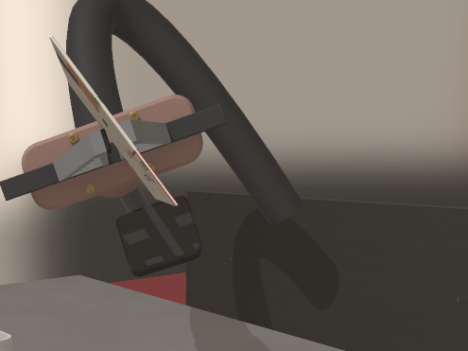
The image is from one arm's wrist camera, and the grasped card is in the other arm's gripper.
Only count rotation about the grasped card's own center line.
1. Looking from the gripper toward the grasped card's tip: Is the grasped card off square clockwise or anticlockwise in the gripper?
clockwise
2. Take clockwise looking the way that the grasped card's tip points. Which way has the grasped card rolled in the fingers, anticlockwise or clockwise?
clockwise
